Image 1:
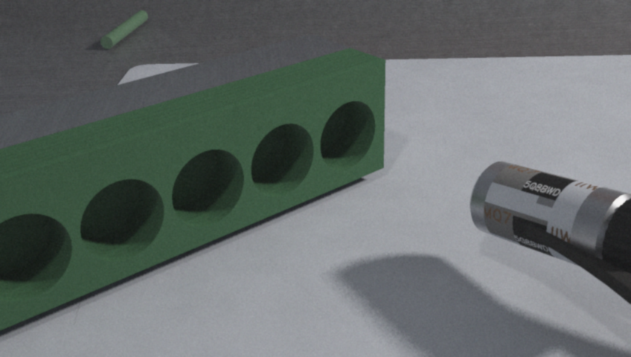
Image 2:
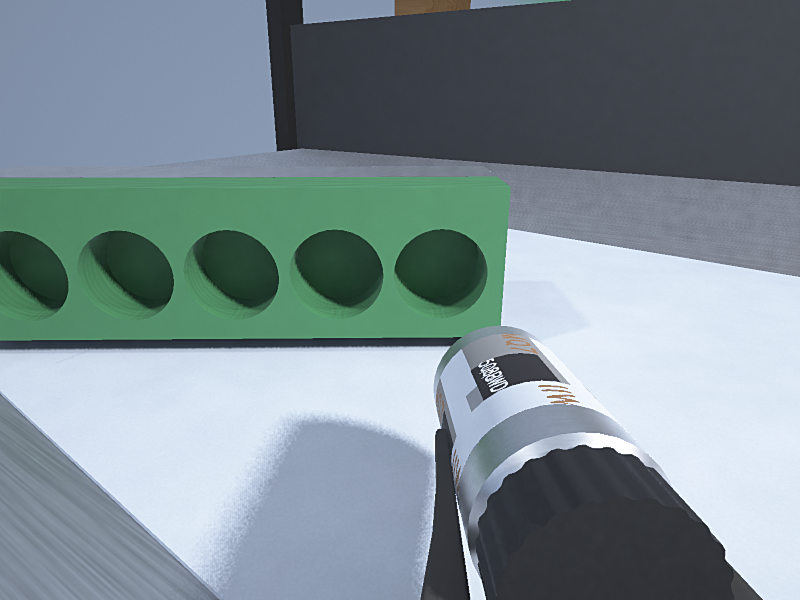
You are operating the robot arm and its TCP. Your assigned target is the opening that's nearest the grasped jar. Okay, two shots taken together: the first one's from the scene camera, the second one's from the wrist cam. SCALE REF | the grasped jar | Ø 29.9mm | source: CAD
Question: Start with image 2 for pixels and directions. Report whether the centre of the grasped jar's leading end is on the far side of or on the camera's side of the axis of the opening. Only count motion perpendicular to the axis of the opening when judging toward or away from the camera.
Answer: far side
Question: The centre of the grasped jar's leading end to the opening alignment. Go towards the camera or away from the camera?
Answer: towards
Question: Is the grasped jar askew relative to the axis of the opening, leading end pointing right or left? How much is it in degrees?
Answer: 3 degrees left
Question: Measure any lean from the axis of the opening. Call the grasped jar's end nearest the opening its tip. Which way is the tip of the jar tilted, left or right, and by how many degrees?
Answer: Left, 3 degrees
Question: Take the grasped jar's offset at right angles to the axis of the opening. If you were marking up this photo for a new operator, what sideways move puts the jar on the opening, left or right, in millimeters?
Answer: Left, 5.0 mm
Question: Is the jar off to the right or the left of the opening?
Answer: It's off to the right.
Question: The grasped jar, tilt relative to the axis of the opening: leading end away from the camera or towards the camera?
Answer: away
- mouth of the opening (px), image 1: (348, 136)
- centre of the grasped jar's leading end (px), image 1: (490, 195)
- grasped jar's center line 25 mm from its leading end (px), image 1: (543, 211)
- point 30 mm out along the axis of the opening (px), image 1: (391, 156)
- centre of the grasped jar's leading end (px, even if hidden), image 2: (495, 383)
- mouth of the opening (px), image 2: (440, 275)
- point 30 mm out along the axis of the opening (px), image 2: (449, 303)
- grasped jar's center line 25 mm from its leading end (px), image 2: (520, 431)
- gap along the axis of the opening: 82.0 mm
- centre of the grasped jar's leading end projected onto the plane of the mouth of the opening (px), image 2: (455, 276)
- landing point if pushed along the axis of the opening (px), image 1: (356, 133)
